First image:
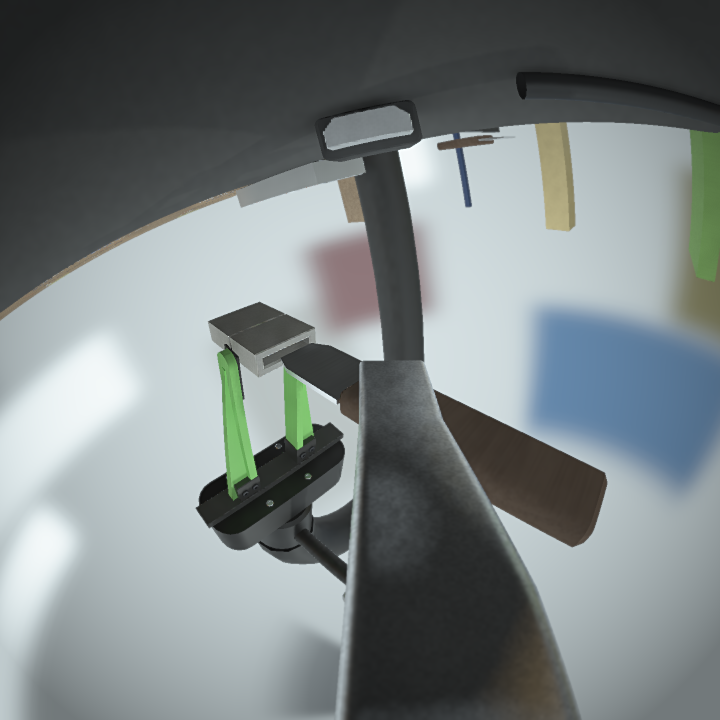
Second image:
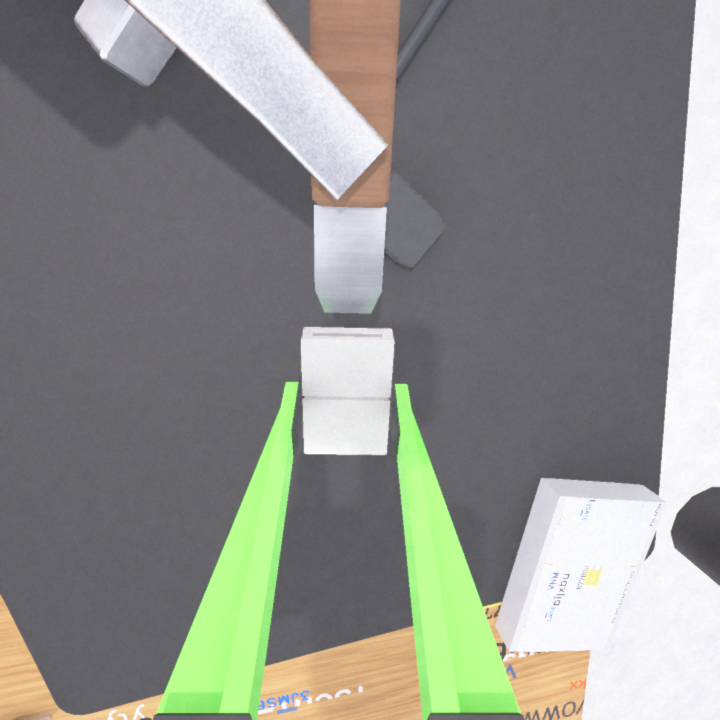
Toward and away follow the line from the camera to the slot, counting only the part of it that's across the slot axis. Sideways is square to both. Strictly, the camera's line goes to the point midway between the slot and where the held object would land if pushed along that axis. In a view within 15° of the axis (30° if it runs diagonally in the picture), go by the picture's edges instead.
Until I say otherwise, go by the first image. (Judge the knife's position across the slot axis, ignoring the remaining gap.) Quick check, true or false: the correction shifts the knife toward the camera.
False
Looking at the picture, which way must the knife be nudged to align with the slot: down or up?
Down
